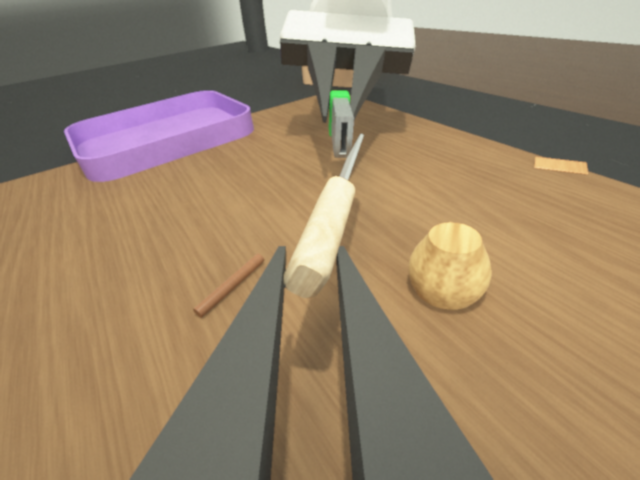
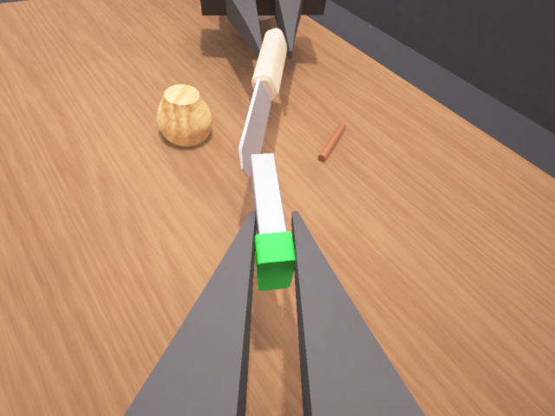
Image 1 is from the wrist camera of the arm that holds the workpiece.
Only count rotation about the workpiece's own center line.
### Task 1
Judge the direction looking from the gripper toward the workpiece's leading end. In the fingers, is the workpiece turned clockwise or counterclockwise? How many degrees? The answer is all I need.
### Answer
24° clockwise

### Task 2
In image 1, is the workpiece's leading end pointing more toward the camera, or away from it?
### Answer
away
